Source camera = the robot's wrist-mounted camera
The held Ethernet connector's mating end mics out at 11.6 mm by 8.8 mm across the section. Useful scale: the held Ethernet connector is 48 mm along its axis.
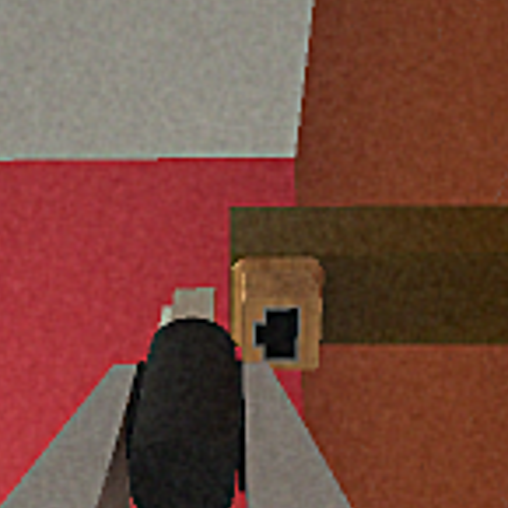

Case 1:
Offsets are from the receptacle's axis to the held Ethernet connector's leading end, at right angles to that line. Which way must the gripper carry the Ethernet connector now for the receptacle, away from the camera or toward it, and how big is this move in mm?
Away from the camera, 18.9 mm.

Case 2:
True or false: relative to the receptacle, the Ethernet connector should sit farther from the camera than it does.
True
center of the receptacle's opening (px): (281, 334)
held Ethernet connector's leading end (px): (196, 319)
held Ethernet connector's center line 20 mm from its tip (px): (191, 374)
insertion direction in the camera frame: [0.02, -0.52, 0.85]
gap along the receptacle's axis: 33.0 mm
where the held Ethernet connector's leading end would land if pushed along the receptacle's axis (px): (201, 254)
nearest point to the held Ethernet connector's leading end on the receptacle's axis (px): (291, 411)
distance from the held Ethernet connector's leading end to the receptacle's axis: 24.8 mm
